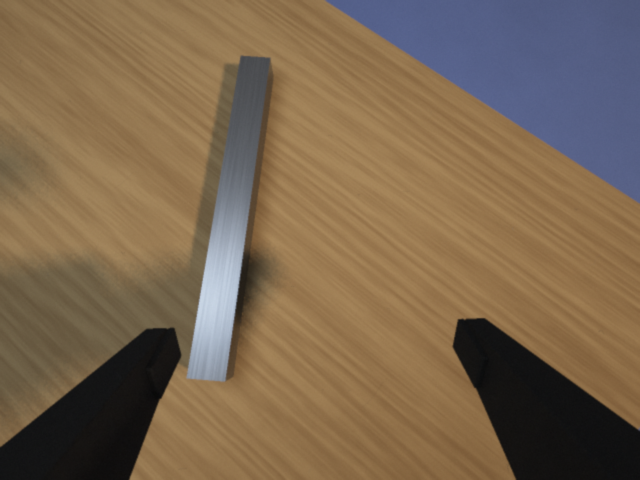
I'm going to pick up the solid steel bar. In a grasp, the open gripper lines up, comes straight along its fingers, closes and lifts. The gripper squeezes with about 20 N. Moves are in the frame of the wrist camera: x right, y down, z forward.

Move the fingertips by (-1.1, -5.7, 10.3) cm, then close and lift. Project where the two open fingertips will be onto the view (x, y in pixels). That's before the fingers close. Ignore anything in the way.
(228, 205) and (374, 201)

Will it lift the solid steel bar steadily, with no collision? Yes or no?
No
